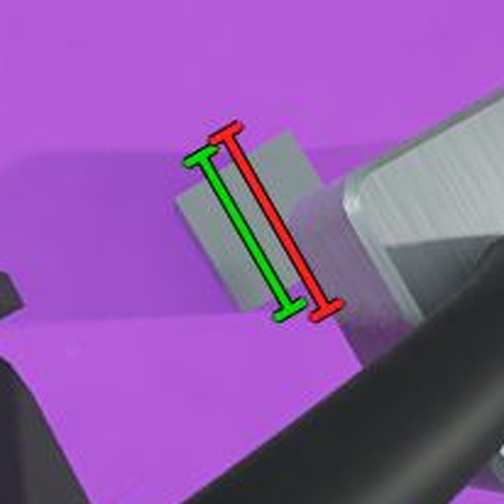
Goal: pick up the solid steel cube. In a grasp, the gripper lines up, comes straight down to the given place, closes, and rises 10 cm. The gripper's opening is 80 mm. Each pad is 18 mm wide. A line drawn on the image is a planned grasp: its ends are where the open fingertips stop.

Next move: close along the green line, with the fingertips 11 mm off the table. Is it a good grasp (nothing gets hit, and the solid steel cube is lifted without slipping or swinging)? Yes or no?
Yes
